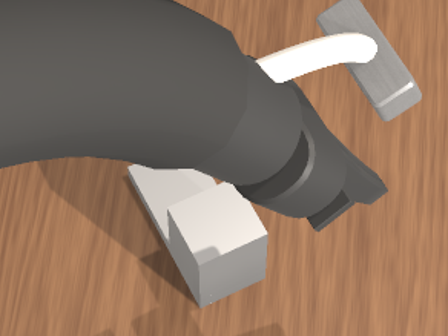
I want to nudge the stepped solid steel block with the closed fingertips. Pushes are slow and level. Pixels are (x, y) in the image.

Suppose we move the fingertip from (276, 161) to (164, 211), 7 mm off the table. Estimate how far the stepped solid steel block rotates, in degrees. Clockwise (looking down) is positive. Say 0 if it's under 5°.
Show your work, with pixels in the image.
In the image, it goes mostly left.
The center of mass is at (209, 232). Projected to the push's height, it's at (209, 246).
The push's line passes above the center of mass.
Pushing left, above the center of mass, turns it counterclockwise.
Answer: -47
